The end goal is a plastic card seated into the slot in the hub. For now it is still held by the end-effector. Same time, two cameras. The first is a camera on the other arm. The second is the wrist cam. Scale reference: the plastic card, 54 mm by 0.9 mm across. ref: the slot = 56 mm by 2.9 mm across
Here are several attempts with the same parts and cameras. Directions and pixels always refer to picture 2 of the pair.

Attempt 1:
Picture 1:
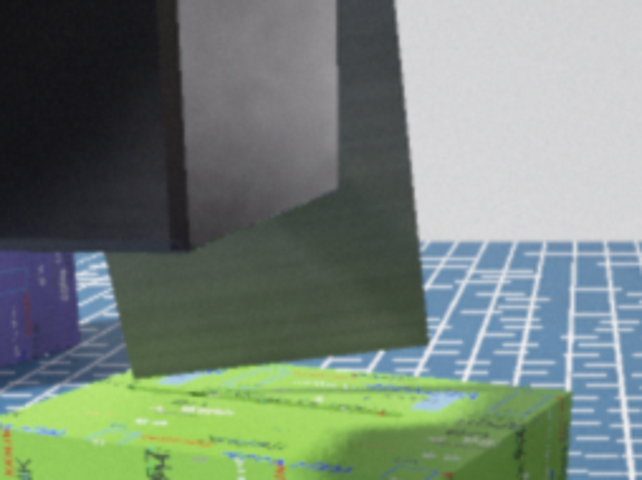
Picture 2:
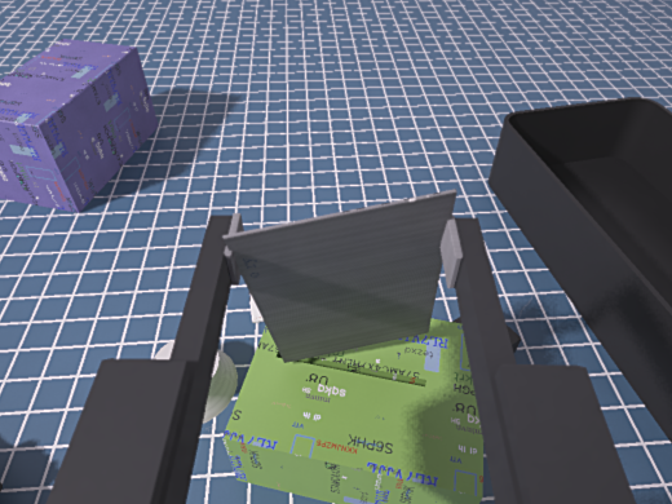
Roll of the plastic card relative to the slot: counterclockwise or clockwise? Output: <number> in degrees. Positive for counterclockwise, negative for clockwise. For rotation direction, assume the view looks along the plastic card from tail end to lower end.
23
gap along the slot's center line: 6 mm

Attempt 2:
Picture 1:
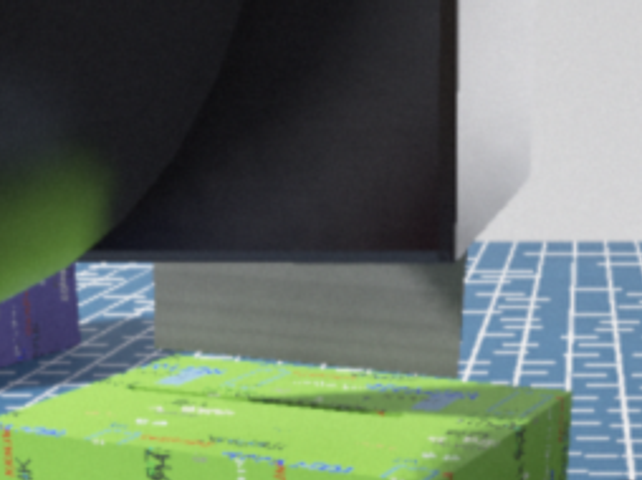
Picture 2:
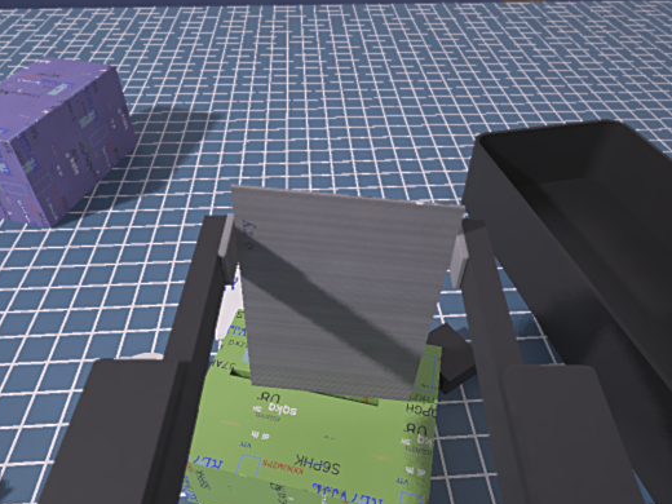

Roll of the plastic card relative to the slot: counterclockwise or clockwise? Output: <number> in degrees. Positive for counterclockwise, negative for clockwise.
8
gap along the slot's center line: 9 mm

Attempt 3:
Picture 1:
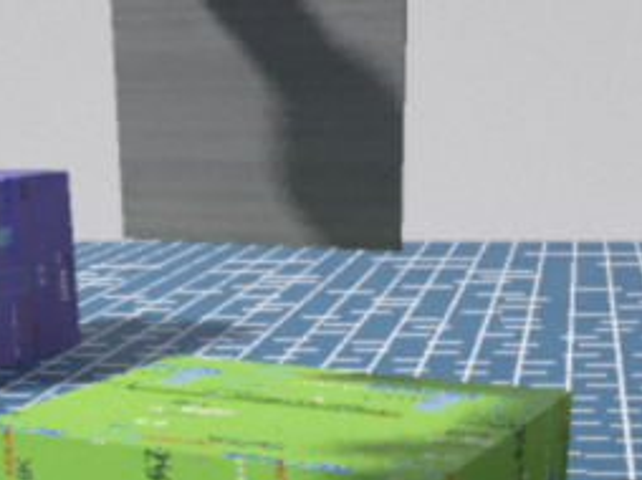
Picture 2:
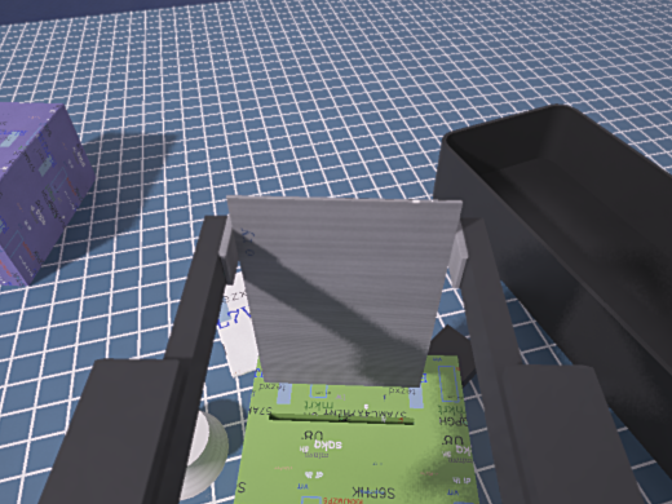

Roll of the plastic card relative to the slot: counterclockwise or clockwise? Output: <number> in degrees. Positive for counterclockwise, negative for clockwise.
0
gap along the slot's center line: 27 mm

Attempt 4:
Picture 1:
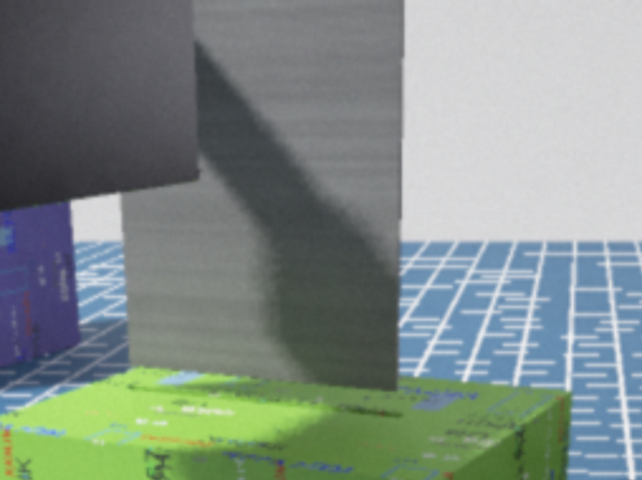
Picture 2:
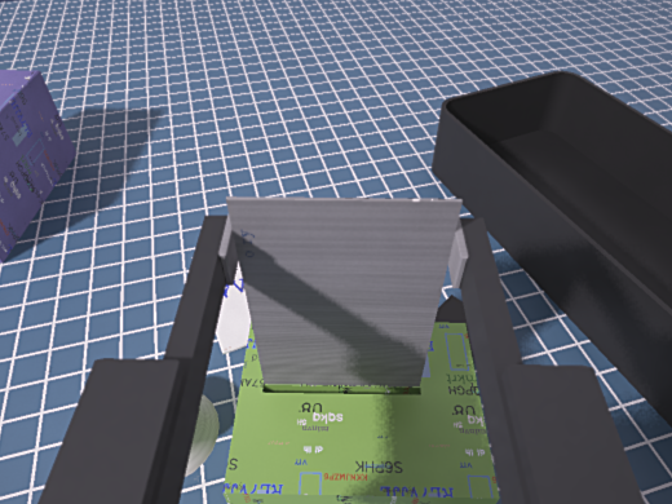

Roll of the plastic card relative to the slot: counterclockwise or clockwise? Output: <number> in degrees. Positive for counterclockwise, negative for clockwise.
0
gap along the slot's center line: 4 mm

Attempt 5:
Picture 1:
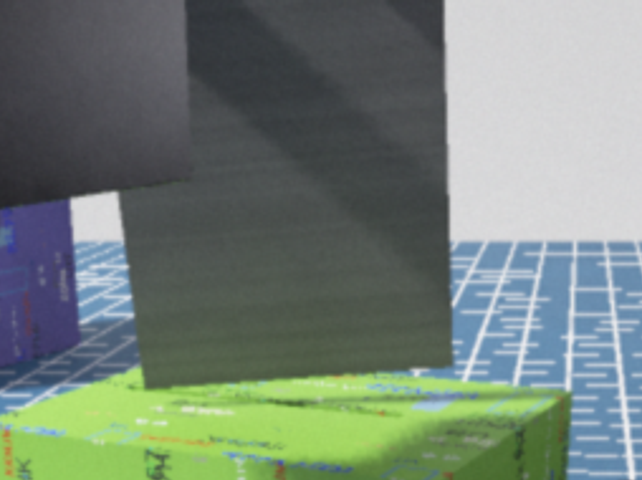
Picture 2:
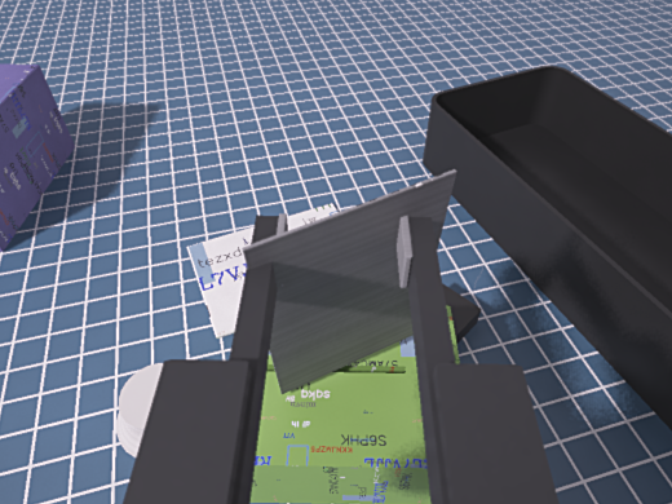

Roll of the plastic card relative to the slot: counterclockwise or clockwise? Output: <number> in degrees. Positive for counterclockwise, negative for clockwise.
26
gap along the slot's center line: 5 mm

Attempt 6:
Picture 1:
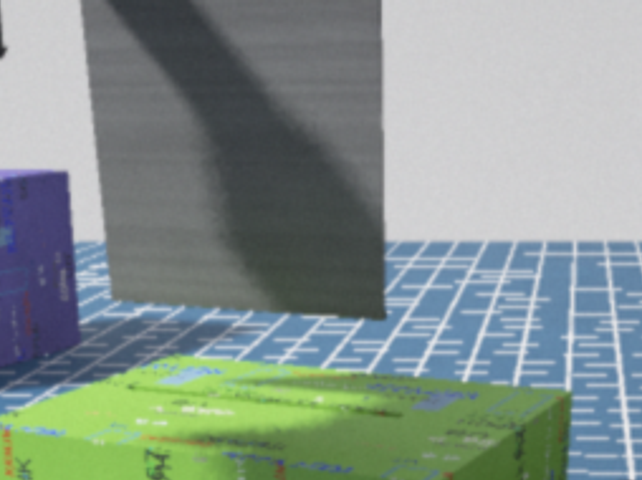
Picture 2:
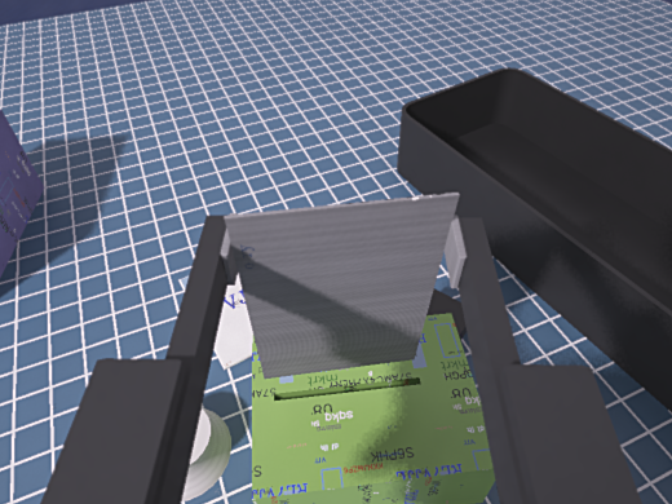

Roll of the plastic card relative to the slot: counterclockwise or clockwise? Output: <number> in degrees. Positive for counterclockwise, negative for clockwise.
1
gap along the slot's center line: 16 mm
